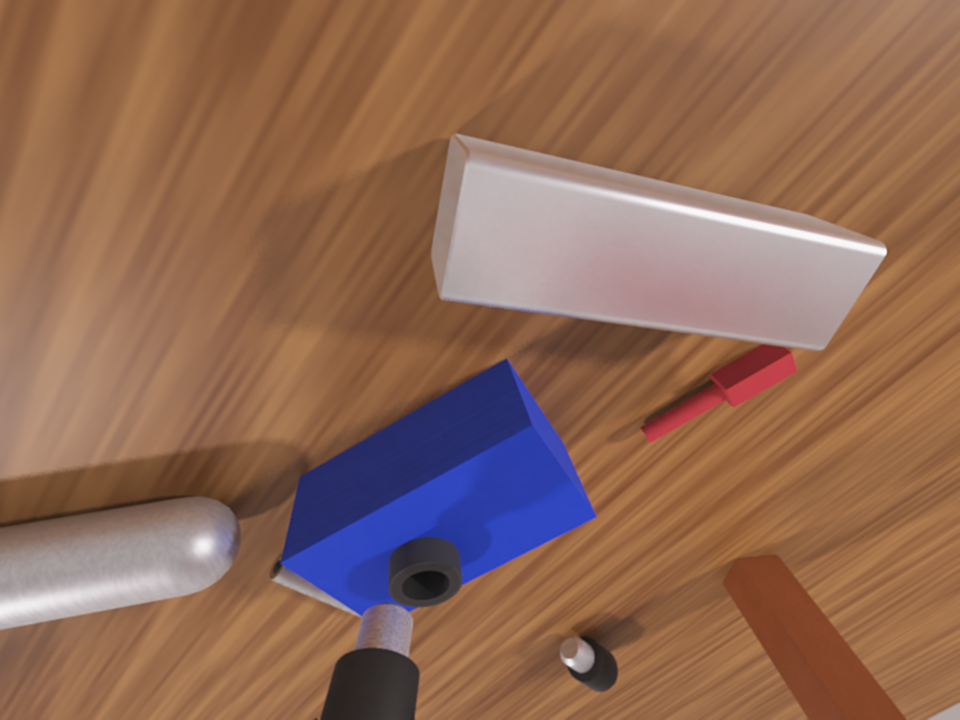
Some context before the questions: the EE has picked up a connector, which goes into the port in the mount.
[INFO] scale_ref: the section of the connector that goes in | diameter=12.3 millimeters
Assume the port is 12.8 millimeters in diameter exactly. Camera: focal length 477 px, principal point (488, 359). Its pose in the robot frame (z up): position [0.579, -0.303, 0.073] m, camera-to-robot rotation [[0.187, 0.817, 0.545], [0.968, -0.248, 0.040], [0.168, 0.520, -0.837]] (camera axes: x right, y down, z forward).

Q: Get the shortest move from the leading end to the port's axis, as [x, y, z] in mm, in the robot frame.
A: [4.9, 8.5, 0.0]

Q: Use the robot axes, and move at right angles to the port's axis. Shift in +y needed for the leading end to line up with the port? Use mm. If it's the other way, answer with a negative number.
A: 8.5

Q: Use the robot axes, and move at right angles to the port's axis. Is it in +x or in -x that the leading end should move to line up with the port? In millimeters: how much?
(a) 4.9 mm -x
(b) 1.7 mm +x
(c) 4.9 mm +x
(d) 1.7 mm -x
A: c

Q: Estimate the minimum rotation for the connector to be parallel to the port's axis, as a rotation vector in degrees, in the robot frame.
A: [-9, 6, 0]

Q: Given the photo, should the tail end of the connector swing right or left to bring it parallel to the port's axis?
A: Right

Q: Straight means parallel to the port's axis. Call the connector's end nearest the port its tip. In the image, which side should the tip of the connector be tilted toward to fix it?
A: Left

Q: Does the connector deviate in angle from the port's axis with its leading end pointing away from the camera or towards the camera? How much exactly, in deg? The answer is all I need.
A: 3° away

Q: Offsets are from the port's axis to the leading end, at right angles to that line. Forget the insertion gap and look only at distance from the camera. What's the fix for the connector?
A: Move it away from the camera.

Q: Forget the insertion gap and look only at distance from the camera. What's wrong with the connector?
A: Too close to the camera.

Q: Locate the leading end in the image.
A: (389, 613)

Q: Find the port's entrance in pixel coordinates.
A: (426, 585)

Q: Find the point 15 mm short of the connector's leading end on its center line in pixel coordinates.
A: (376, 678)

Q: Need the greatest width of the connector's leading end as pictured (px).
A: 35

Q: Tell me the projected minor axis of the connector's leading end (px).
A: 22

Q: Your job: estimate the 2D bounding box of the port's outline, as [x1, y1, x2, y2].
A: [401, 570, 449, 599]

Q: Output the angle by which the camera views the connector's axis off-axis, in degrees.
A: 57

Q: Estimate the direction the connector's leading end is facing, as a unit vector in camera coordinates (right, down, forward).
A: [0.00, -0.47, 0.88]

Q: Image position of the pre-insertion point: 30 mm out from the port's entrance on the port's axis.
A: (434, 714)

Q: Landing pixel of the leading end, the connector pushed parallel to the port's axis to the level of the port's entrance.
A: (389, 583)

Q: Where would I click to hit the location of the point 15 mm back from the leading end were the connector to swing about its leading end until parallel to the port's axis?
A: (388, 679)

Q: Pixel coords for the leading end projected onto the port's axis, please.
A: (427, 614)
